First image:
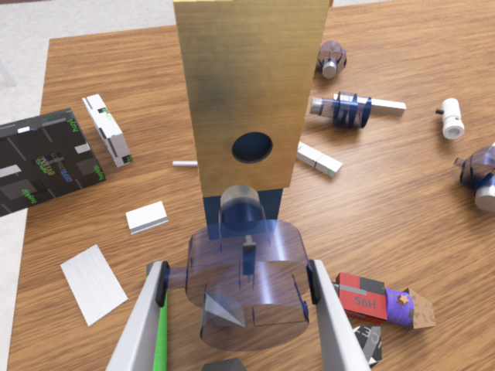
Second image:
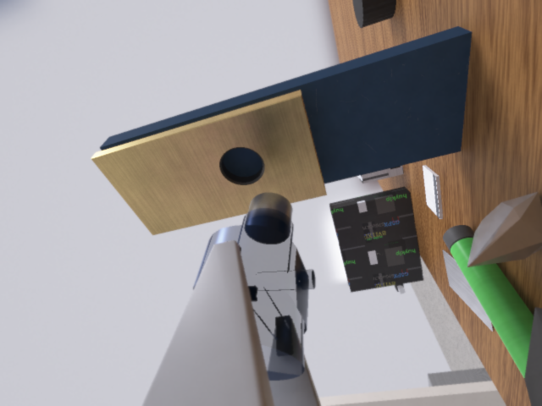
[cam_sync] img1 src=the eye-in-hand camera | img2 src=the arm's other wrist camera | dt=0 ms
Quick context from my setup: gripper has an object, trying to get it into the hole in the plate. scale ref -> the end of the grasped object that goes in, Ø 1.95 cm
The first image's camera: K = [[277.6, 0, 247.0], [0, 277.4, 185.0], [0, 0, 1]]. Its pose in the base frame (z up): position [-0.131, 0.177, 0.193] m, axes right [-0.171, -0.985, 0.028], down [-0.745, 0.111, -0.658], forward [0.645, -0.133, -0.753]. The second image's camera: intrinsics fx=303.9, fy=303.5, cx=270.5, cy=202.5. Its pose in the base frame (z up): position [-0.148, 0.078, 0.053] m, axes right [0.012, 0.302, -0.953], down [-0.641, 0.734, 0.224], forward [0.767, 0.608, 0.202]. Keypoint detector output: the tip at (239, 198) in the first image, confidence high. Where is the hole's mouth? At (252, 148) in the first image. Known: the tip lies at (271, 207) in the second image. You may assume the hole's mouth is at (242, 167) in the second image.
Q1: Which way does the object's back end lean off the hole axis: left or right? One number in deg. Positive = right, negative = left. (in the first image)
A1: -3
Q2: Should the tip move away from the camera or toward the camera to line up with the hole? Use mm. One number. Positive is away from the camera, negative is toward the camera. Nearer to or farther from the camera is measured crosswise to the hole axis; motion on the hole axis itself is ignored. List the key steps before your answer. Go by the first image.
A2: The first image: tip at (239, 198), hole at (252, 148)
The second image: tip at (271, 207), hole at (242, 167)
Let g be the gap along the axis, d the offset away from the first image's camera, and s the offset to the right in the first image
s ≈ -12.6 mm
In the first image it looks 22.6 mm out along the axis: 0.68 g + 0.73 d + 0.04 s = 22.6
In the second image it looks 15.7 mm out along the axis: 0.55 g - 0.52 d - 0.65 s = 15.7
Solving: g = 23.2 mm, d = 10.1 mm
Answer: -10.1
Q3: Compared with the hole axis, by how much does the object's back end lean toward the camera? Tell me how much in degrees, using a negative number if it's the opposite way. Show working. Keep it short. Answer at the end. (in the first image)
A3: If it were straight, the object would be seen about 52° from end-on
It's seen about 43° from end-on
Its back end leans 52 - 43 = 9° toward the camera, so its tip points away from the camera
Answer: +9
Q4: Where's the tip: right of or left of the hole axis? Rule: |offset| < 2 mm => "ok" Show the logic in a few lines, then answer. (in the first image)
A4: Tip at (239, 198), hole at (252, 148)
Gap along the axis ≈ 23.2 mm
Pushed straight in, it lands at (233, 166)
Its miss has a component of 22.6 px left
Scale that way ≈ 1.8 px/mm
Offset = 22.6 / 1.8 = 12.6 mm
Answer: Left
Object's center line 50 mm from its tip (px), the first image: (250, 287)
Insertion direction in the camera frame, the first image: [-0.17, -0.75, 0.64]
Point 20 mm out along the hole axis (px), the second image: (238, 191)
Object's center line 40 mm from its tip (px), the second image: (257, 286)
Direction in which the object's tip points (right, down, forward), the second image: [0.13, -0.72, 0.68]
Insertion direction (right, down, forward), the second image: [0.01, -0.64, 0.77]
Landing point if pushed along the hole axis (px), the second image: (271, 177)
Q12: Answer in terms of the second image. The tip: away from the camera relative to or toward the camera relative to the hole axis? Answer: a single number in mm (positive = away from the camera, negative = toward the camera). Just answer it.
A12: +4.8
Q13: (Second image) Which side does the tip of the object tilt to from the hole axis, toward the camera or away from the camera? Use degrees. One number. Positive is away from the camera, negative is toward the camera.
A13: -7
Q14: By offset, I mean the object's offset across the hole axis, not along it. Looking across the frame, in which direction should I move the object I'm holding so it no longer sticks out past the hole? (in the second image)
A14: To the left.
